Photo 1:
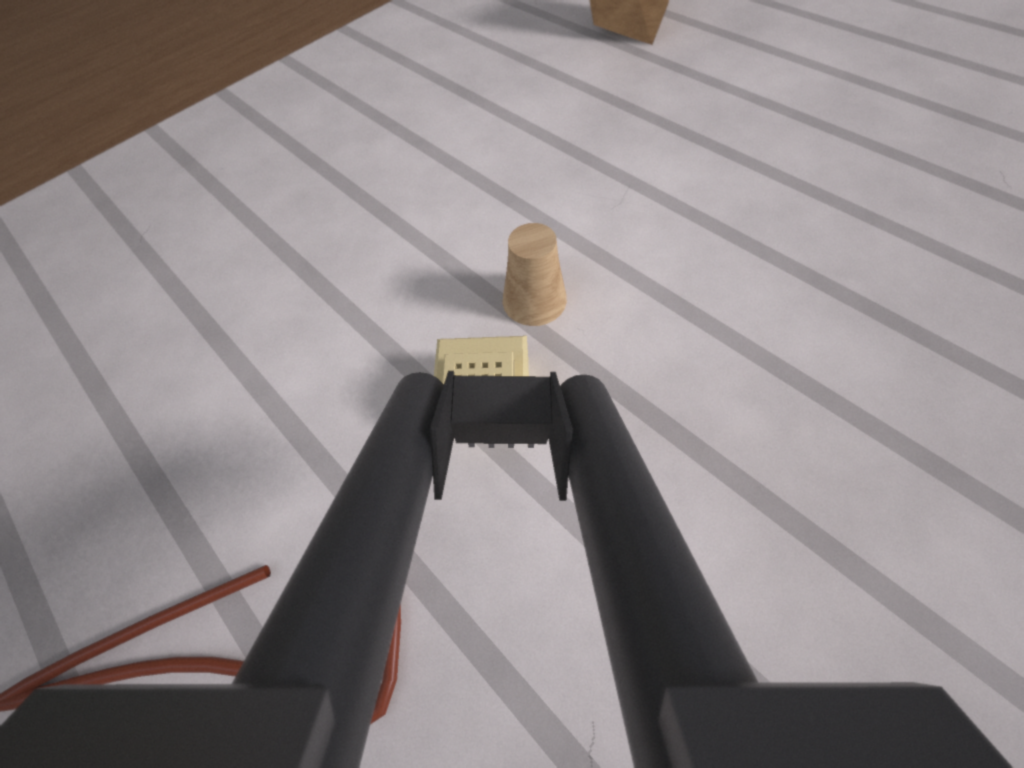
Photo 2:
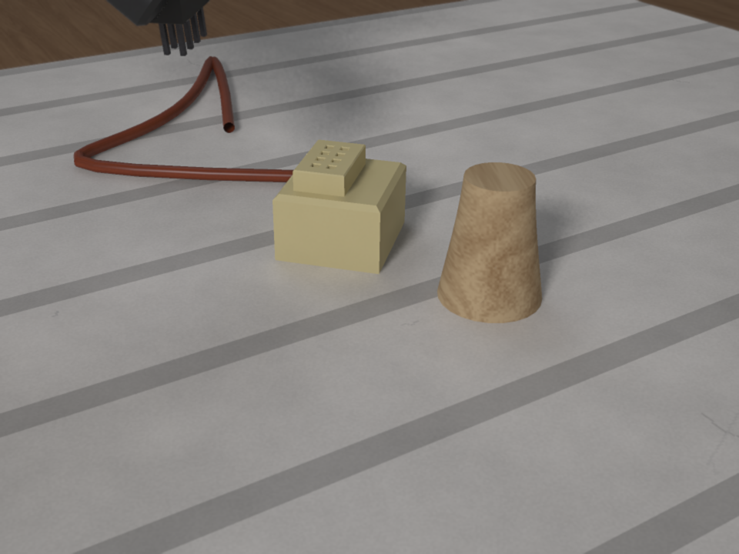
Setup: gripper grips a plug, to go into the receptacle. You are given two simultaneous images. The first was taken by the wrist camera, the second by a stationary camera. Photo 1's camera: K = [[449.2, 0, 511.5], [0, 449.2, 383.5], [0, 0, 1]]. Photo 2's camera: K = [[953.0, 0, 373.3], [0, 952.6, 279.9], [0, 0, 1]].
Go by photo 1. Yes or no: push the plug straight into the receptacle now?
No. Swing the plug's rear end 5 degrees to the left and 4 degrees away from the viewer, pivoting on its bottom. Shift the plug 2 mm to the left and 42 mm away from the viewer. Then push it straight in.

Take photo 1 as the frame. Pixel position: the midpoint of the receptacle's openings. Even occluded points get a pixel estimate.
(477, 370)

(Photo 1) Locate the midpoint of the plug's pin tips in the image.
(501, 435)

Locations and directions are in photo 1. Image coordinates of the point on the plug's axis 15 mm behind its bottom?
(501, 414)

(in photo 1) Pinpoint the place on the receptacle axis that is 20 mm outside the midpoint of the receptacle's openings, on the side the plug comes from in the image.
(469, 341)

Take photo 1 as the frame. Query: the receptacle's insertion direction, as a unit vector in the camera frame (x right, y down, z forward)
[0.07, 0.46, 0.88]

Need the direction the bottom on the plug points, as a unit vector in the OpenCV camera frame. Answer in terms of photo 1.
[-0.03, 0.43, 0.90]

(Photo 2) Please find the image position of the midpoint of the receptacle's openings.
(330, 156)

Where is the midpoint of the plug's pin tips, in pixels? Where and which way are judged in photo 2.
(186, 44)

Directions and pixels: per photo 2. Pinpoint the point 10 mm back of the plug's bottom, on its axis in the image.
(180, 11)

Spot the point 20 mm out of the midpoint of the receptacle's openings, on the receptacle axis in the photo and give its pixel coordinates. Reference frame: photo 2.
(329, 96)

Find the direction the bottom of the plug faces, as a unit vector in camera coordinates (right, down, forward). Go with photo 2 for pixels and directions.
[0.05, 0.82, 0.57]

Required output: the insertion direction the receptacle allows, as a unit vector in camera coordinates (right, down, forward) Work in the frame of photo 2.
[-0.01, 0.86, 0.50]

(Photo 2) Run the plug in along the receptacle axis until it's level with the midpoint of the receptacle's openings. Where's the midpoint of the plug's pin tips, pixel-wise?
(195, 158)

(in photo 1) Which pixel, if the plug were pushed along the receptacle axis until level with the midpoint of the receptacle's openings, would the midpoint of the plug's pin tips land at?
(511, 475)

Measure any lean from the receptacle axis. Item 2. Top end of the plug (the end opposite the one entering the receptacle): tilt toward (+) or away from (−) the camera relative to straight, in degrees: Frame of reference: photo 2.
4°

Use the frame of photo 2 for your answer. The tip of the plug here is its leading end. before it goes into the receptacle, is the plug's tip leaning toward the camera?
no
